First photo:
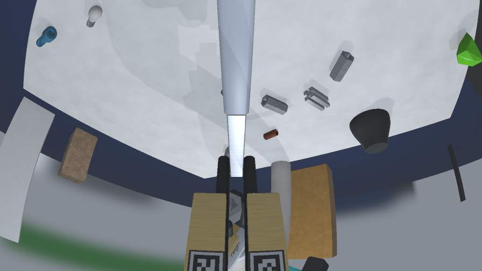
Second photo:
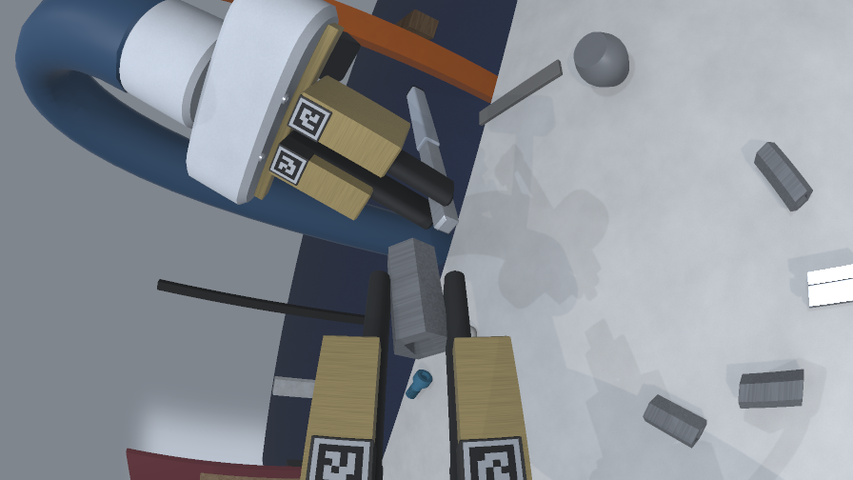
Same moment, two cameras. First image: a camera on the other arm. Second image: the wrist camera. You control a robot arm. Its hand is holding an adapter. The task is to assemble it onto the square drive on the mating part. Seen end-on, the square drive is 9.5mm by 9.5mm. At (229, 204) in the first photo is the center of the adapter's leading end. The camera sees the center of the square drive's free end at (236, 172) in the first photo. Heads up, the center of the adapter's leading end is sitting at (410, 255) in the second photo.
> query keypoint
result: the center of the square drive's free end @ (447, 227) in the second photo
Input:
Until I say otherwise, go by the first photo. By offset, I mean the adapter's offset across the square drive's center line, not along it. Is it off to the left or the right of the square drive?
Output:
left
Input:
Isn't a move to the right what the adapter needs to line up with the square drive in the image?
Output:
Yes
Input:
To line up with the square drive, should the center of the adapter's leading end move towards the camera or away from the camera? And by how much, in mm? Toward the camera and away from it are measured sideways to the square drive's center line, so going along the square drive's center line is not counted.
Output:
Away, 19.6 mm
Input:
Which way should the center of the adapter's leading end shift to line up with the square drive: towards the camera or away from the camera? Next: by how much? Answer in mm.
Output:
Away, 19.6 mm
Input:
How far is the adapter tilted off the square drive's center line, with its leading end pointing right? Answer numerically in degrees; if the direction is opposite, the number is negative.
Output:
1.1
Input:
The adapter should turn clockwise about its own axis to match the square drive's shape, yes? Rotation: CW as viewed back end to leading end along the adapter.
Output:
No
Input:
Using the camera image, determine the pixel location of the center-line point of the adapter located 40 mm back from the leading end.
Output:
(230, 213)
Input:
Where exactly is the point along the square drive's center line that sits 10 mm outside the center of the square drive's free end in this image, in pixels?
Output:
(236, 177)
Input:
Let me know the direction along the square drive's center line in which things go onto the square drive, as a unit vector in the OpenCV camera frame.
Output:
[-0.01, -0.57, -0.82]
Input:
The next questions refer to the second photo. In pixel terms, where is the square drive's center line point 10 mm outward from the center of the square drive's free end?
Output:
(450, 241)
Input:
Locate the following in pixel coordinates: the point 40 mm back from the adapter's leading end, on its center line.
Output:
(420, 335)
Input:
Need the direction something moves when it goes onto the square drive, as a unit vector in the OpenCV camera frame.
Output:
[-0.10, -0.70, 0.70]
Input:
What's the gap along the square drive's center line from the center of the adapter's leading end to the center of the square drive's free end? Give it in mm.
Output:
21.9 mm
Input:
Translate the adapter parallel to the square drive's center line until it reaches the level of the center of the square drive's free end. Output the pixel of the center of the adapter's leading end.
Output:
(406, 221)
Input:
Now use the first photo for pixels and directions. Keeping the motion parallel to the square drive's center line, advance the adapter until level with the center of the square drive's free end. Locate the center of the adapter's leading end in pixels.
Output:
(228, 196)
